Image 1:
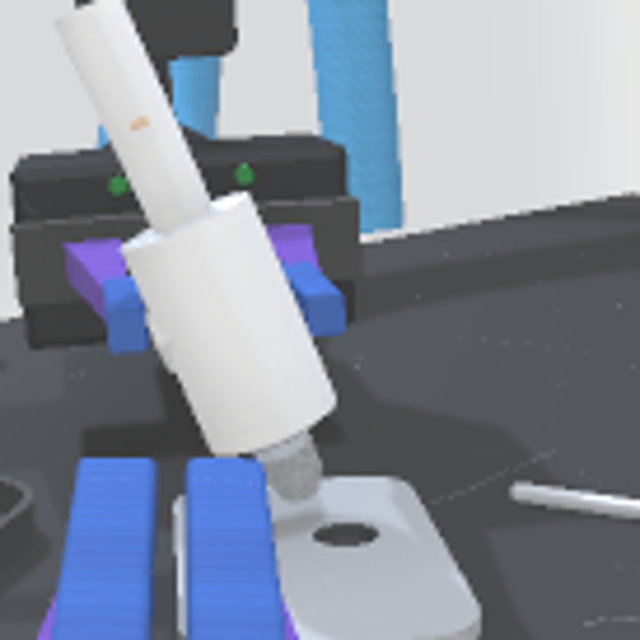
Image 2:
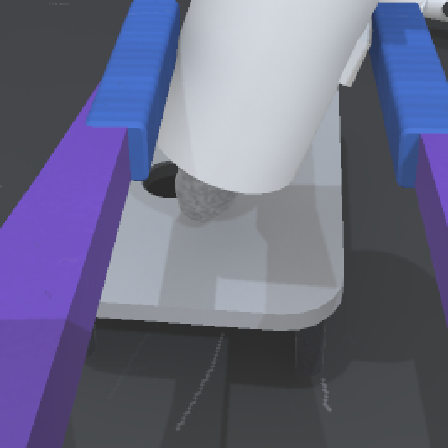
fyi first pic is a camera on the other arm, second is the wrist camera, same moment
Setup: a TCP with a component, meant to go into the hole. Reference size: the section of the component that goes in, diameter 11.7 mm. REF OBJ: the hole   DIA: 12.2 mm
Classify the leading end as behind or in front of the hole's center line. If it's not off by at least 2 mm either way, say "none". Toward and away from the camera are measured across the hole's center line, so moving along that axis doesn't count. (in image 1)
behind

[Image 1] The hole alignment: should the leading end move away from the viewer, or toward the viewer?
toward

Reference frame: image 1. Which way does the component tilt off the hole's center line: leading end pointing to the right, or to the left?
right

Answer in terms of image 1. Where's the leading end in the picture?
(303, 494)

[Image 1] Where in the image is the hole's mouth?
(346, 534)

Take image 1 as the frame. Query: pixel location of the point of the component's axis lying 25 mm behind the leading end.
(257, 386)

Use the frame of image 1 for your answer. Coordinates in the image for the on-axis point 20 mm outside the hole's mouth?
(343, 437)

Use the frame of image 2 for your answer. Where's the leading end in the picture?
(197, 208)

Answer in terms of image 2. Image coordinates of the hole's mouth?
(173, 178)

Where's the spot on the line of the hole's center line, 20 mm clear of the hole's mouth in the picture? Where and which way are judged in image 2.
(169, 93)

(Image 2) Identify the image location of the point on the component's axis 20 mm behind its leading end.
(231, 124)

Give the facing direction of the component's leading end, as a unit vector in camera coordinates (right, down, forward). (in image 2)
[-0.31, 0.83, 0.46]

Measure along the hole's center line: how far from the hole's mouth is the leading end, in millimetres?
4.0 mm

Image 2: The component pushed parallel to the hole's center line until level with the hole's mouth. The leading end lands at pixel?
(197, 225)

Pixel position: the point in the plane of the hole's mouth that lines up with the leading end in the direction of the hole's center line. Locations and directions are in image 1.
(304, 512)

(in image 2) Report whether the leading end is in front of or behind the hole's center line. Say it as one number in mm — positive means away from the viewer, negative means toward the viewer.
-15.4

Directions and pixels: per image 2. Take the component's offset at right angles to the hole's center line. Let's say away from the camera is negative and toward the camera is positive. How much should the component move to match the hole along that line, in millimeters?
-15.4 mm
